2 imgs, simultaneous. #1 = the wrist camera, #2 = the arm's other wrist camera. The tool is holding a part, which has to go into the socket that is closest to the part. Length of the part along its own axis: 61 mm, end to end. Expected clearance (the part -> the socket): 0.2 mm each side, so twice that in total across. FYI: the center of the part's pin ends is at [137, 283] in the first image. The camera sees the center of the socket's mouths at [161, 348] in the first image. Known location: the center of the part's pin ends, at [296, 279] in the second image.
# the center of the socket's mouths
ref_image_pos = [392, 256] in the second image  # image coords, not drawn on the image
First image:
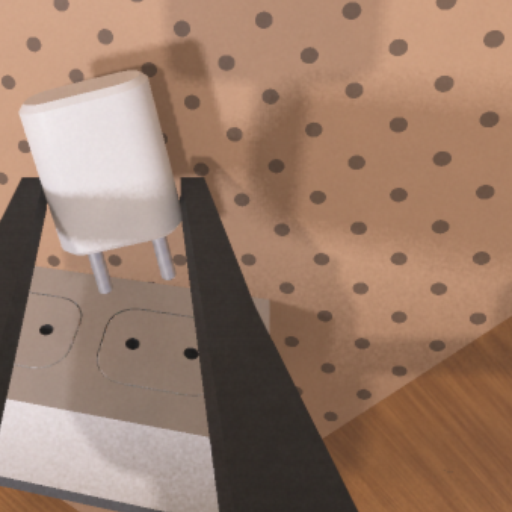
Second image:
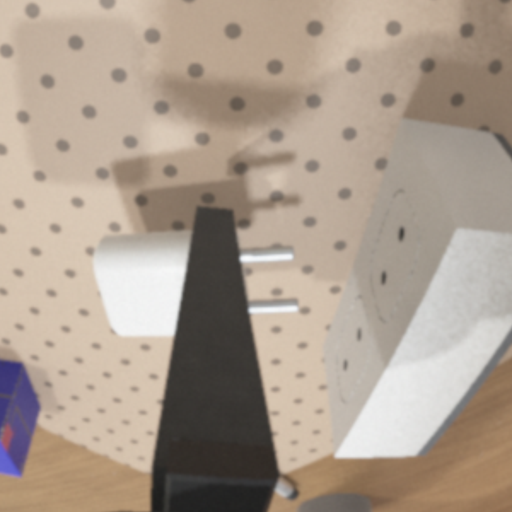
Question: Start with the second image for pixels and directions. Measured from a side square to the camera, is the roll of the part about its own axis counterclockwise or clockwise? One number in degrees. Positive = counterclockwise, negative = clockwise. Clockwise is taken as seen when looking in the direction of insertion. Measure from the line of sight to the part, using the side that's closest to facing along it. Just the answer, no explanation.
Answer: -33

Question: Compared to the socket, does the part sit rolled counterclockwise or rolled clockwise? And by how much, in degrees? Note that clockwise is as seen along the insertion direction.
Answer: Counterclockwise, 12°

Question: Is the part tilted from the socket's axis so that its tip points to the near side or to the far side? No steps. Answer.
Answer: Near side

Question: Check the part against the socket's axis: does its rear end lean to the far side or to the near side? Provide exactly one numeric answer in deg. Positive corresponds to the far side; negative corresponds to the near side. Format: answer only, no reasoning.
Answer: 14

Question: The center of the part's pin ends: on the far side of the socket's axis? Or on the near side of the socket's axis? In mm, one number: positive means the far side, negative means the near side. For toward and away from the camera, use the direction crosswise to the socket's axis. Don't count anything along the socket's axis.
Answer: -0.4

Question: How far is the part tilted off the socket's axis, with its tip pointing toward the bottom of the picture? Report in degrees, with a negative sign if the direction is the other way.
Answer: -9

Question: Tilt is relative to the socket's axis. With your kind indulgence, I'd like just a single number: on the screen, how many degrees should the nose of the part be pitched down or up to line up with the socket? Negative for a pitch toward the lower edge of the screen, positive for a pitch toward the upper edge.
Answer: -9°

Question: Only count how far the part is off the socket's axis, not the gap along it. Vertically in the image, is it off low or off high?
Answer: Low

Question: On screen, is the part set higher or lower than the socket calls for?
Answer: lower
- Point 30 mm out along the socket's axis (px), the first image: [163, 273]
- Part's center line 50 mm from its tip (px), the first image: [92, 125]
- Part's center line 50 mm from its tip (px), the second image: [140, 285]
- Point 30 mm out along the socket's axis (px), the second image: [301, 248]
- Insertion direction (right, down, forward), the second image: [0.99, 0.11, 0.03]
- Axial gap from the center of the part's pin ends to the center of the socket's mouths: 30.7 mm
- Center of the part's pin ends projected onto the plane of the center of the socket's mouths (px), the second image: [390, 286]
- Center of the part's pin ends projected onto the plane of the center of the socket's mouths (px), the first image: [137, 361]

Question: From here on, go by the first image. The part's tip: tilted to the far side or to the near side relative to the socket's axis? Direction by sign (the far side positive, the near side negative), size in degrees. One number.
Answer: -7

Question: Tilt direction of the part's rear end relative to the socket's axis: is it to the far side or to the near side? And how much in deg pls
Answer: Far side, 7°

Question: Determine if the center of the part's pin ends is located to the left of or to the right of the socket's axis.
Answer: Left
